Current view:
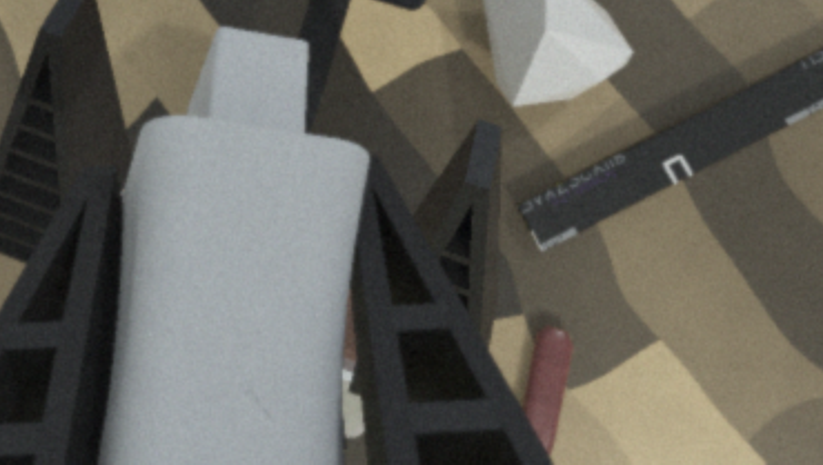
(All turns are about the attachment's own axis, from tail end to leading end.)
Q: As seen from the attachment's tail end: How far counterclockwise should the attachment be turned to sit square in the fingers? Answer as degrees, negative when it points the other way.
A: 14
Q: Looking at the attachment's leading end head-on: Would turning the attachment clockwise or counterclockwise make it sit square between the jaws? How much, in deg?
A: Clockwise, 14°
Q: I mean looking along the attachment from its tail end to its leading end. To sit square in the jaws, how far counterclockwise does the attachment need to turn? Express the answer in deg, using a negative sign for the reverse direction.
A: 14
